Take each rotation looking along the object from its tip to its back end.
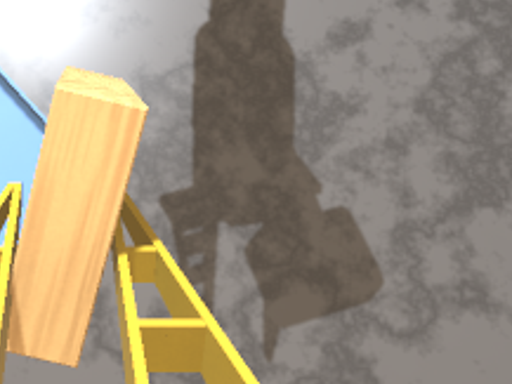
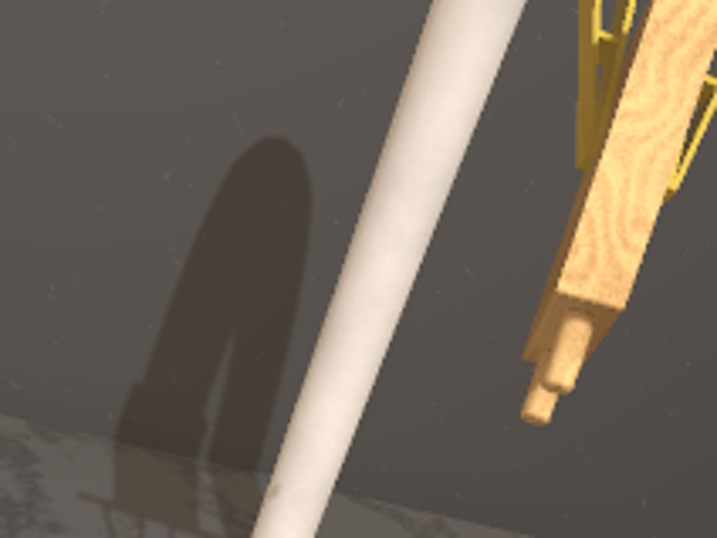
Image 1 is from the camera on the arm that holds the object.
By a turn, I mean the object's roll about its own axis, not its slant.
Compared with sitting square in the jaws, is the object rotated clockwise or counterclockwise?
Counterclockwise
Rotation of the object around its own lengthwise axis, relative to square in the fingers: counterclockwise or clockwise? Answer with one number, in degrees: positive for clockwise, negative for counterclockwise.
-14
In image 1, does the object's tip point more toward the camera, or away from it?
Away
